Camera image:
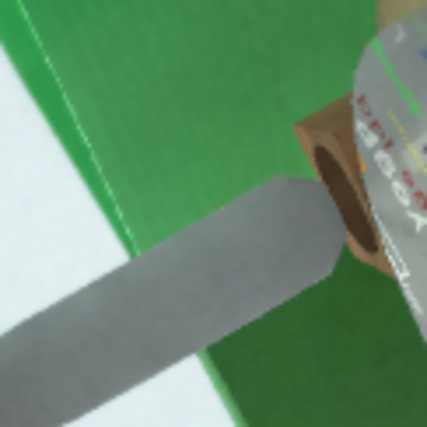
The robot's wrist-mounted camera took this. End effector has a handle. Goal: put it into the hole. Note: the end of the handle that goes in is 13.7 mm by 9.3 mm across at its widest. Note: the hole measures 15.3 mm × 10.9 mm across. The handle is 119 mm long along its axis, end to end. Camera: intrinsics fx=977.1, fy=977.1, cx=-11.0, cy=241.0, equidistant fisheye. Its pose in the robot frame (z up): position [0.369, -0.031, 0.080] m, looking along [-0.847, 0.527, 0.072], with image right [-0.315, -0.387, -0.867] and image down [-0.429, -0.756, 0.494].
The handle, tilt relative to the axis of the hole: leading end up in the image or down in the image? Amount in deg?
0°

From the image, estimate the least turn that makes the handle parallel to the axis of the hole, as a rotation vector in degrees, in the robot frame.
[0, 0, 0]

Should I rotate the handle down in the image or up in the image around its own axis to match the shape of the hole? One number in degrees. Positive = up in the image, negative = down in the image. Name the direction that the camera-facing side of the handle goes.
0

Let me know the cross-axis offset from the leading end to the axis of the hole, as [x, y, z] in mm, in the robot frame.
[0.0, 0.0, 0.0]

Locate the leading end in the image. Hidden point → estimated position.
[331, 208]

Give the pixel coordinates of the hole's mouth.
[345, 200]

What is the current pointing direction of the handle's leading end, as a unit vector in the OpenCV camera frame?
[0.87, -0.49, -0.07]

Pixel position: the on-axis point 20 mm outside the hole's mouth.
[204, 282]

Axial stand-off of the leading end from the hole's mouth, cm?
0.21 cm

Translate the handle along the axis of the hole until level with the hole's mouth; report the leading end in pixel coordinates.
[345, 200]

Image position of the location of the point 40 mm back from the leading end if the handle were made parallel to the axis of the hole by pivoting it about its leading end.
[42, 374]
